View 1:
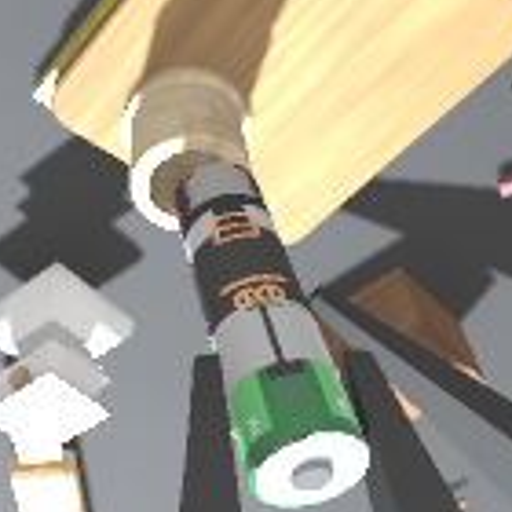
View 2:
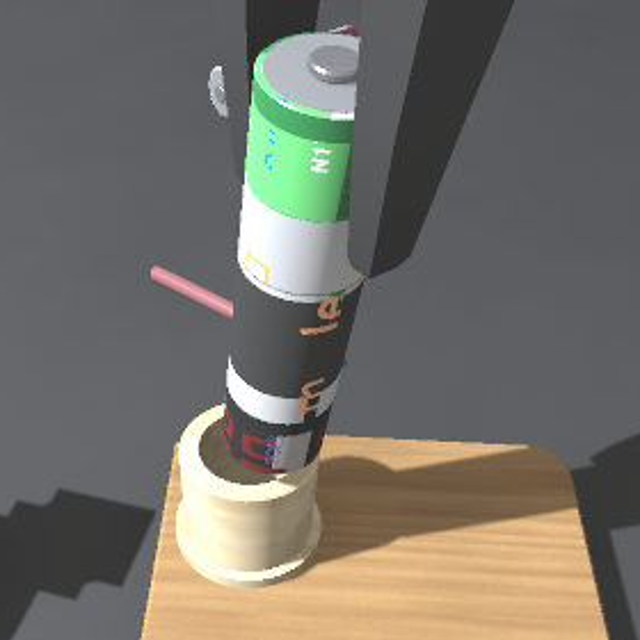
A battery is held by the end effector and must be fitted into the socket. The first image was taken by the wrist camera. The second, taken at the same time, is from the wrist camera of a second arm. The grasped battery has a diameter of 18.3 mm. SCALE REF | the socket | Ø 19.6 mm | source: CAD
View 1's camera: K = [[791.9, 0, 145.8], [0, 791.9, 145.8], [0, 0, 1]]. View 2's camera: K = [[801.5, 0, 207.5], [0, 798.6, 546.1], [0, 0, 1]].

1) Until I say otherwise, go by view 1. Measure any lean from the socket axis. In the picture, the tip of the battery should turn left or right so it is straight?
right
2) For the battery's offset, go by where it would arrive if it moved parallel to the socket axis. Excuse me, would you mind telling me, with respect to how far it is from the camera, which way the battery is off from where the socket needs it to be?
Too near the camera
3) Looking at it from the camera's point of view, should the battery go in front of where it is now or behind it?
behind
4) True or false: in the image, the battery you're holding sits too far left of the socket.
False
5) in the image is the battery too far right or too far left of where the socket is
too far right
